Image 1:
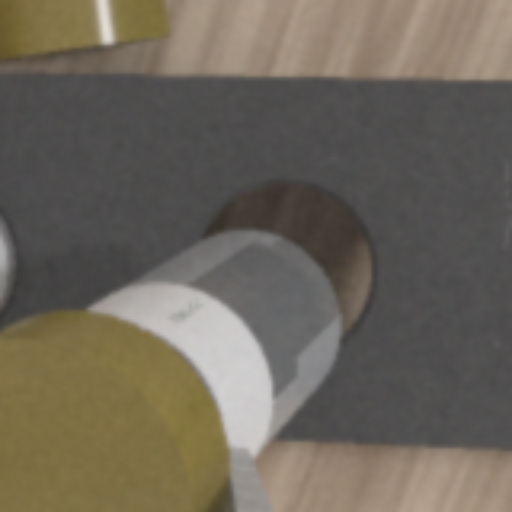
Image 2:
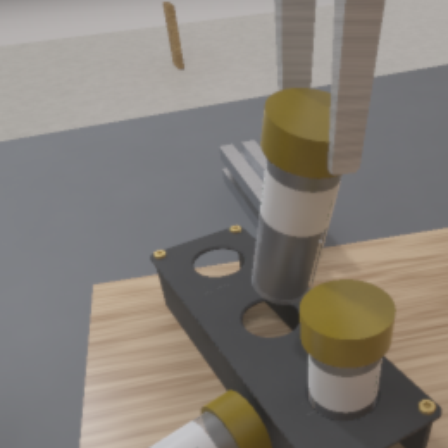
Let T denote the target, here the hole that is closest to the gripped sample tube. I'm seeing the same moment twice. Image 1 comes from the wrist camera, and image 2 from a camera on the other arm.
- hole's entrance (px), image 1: [282, 273]
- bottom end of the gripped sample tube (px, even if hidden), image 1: [250, 320]
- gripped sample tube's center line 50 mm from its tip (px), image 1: [137, 415]
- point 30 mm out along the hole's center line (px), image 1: [277, 302]
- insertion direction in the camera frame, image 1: [0.12, -0.19, 0.98]
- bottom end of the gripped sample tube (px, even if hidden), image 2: [281, 283]
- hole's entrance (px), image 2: [271, 316]
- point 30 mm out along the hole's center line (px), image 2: [267, 263]
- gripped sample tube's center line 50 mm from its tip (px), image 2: [300, 189]
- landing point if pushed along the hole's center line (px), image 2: [283, 317]
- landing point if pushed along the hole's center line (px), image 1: [255, 299]
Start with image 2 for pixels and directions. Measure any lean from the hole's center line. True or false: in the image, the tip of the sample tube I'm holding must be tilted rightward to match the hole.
True
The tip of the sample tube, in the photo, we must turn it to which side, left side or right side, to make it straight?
right
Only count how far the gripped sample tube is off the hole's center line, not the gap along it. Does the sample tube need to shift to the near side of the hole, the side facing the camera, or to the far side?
far
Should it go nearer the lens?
No
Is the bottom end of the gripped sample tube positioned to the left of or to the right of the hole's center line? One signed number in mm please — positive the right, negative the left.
5.8
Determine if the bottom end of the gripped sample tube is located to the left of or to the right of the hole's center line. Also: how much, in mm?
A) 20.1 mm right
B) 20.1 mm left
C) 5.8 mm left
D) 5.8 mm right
D
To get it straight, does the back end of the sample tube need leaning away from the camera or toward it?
Away from the camera
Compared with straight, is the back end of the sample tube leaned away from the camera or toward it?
Toward the camera
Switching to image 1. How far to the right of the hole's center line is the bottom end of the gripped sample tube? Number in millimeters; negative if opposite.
-4.1
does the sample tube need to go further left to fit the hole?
no
